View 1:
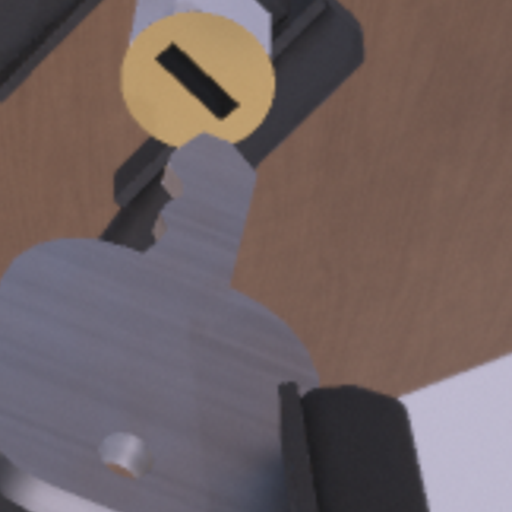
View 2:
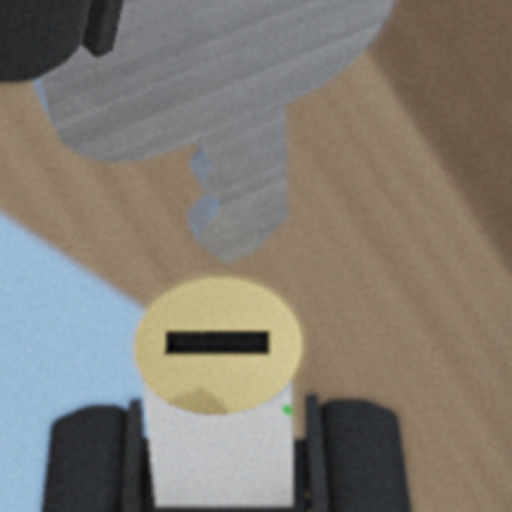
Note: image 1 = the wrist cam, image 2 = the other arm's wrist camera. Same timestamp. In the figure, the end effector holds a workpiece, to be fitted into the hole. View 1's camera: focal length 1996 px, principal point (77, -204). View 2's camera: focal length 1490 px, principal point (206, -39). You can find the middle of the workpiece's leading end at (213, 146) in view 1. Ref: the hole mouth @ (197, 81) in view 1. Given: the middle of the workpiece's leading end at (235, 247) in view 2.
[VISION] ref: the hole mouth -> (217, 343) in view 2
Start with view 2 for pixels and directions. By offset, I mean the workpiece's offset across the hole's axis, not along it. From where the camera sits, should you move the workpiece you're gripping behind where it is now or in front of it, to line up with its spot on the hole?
In front

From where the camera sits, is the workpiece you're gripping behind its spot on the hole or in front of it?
Behind

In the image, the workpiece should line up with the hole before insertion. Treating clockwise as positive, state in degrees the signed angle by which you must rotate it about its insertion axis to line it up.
+27°

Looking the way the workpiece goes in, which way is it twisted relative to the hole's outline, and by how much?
Counterclockwise, 27°

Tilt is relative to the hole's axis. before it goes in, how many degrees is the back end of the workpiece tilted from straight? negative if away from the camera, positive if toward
+10°

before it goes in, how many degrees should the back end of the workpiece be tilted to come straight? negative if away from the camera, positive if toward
-10°

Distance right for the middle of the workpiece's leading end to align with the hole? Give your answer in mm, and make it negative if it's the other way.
-1.9
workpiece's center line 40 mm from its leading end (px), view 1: (120, 470)
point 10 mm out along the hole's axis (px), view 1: (191, 133)
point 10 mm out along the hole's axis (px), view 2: (213, 266)
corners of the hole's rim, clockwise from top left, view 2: (165, 330), (270, 330), (270, 355), (164, 355)
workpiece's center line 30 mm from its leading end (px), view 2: (218, 11)
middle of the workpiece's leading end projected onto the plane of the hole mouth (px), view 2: (238, 333)
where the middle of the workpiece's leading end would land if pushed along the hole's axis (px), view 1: (218, 87)

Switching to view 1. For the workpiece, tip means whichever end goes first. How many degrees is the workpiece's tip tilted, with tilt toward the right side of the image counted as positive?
7°

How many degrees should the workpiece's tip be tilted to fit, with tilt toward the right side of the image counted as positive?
-7°
